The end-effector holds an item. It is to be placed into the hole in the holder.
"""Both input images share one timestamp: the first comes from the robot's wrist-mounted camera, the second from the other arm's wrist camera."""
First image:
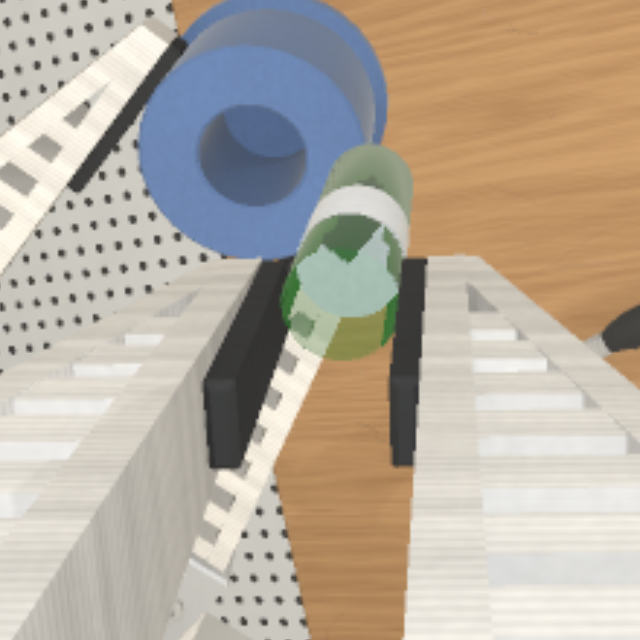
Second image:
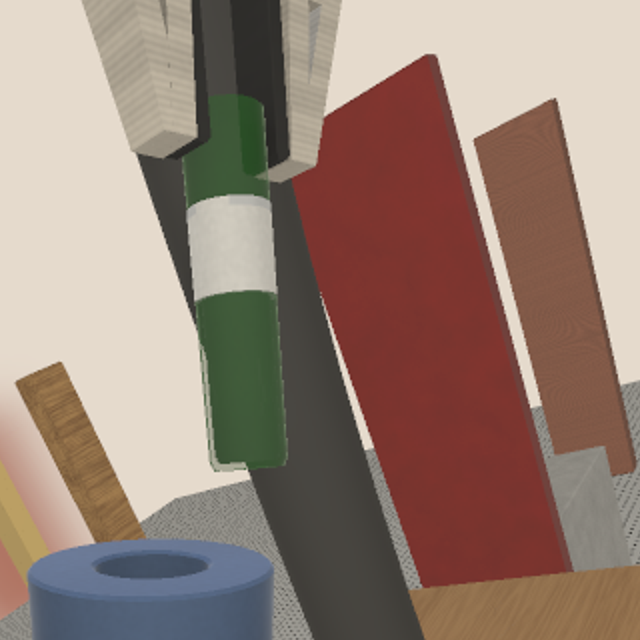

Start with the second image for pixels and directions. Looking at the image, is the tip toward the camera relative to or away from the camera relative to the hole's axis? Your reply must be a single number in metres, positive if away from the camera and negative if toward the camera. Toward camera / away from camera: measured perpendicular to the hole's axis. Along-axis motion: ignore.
0.009

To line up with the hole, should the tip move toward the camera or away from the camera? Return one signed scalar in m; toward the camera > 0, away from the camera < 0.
0.009

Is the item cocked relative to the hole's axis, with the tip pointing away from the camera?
no

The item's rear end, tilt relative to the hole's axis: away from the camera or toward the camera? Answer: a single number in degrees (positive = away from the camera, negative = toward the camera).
6

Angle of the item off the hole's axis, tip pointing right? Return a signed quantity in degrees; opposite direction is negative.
5

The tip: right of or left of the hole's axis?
right

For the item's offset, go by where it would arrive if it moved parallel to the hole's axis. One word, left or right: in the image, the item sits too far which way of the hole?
right

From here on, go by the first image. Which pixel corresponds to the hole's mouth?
[251, 158]

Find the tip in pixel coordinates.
[371, 183]

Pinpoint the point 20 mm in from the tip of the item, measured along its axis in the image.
[357, 238]

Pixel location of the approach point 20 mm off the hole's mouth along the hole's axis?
[220, 230]

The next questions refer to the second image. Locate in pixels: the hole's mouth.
[152, 563]

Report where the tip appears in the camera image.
[249, 468]

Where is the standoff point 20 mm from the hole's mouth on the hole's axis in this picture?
[146, 370]

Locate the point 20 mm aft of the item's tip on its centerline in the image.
[234, 286]

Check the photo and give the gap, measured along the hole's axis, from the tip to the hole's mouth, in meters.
0.009

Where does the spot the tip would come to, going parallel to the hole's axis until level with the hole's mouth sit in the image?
[248, 544]

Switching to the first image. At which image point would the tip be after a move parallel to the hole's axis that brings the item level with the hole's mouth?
[375, 153]
